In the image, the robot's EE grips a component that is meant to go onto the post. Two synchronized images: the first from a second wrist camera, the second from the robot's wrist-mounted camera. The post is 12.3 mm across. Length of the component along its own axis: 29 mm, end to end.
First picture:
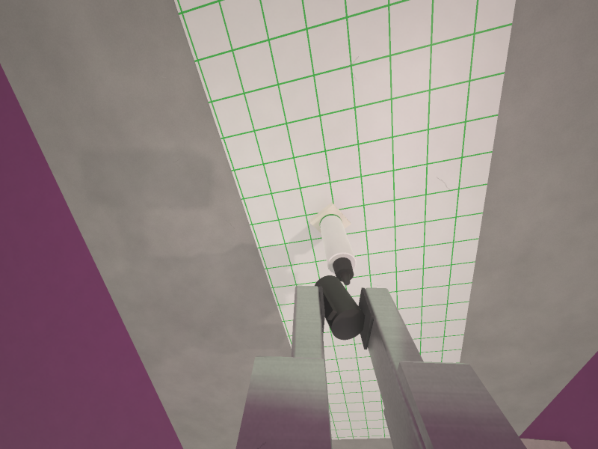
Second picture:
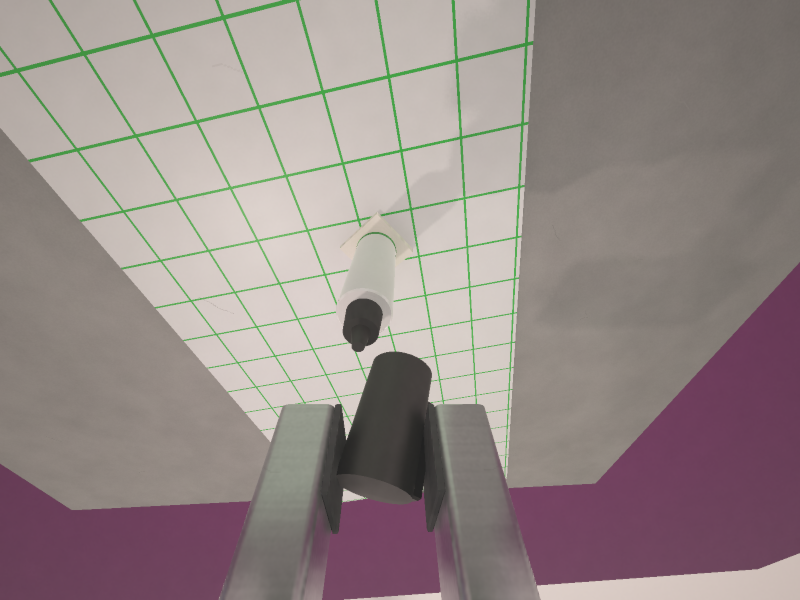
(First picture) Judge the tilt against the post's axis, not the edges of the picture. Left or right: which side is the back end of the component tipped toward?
Right

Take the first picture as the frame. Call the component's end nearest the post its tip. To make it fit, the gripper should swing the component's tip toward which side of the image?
Right

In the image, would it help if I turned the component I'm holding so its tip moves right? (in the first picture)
Yes

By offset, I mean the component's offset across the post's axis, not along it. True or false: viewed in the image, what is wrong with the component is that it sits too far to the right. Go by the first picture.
False

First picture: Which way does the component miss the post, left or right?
left

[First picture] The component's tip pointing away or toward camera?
away

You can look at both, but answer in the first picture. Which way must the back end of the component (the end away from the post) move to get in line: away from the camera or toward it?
Away from the camera

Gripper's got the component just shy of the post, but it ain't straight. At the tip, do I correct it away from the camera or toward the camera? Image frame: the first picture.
Toward

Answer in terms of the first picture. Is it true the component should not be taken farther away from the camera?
No

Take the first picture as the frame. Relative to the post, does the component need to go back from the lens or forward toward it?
Back from the lens, 5 mm.
